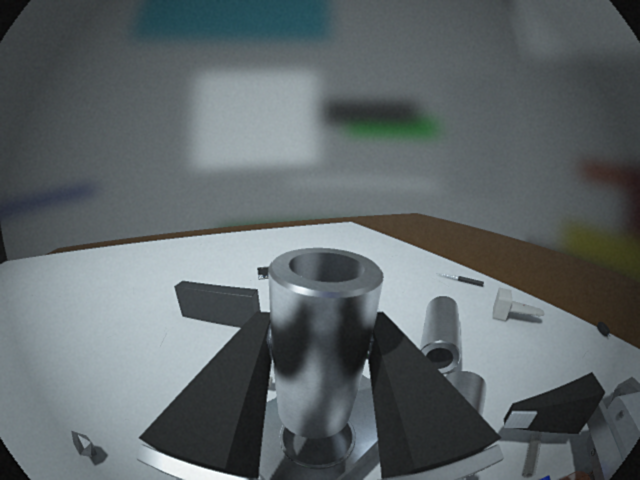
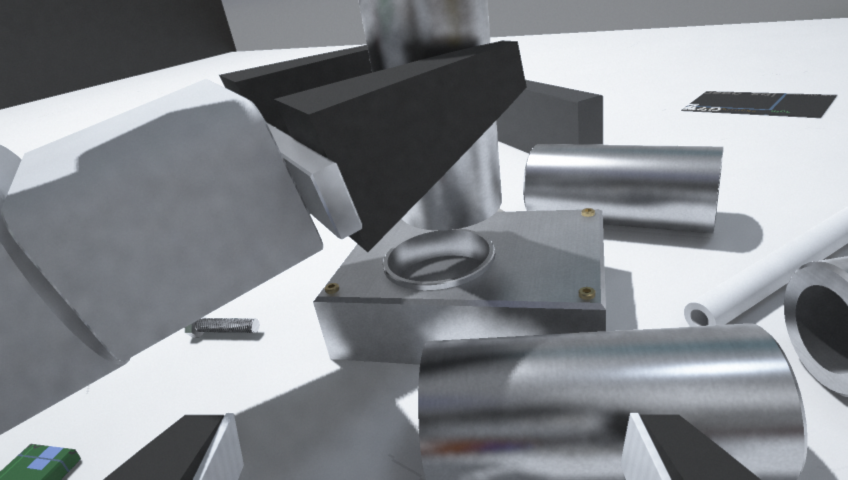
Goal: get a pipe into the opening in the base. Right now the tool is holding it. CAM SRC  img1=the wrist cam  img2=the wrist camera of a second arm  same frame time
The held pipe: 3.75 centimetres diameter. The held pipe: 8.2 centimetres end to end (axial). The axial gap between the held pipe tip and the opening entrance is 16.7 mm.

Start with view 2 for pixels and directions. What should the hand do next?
Swing the pipe's top 4.1° further from the camera, pivoting on its bottom. Shift the pipe 7.0 mm to the left and 5.3 mm nearer to the camera. Then guide it straight in.
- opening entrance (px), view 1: [317, 435]
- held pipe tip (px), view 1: [314, 408]
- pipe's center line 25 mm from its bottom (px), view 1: [317, 380]
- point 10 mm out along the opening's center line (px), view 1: [317, 427]
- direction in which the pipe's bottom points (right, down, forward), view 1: [-0.06, 0.96, 0.29]
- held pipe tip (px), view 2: [449, 203]
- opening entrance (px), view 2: [438, 253]
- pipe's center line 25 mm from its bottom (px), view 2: [441, 138]
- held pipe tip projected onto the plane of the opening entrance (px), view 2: [455, 244]
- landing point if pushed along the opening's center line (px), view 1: [315, 423]
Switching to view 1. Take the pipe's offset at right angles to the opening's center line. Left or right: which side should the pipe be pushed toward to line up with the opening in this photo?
right
